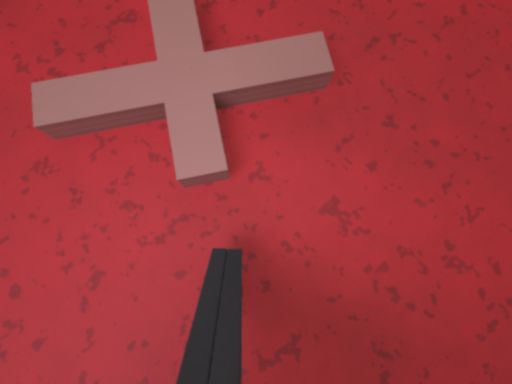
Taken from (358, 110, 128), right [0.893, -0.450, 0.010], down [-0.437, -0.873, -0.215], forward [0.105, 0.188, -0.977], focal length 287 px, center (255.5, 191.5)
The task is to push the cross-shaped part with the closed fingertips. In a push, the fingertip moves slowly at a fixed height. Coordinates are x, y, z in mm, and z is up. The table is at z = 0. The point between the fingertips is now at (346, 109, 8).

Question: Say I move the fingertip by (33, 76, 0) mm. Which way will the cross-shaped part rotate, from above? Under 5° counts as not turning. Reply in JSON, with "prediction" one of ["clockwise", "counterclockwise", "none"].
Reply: {"prediction": "counterclockwise"}
